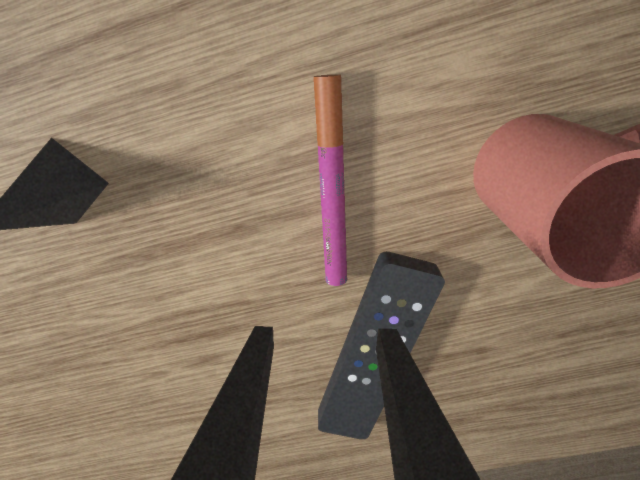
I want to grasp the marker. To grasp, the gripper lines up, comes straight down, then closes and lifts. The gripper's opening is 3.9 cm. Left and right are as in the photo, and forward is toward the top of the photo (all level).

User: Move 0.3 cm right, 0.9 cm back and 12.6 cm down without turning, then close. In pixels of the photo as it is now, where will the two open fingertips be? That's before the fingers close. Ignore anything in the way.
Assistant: [300, 222] and [358, 223]

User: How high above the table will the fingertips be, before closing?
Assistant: 1.4 cm

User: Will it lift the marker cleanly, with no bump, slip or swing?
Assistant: No
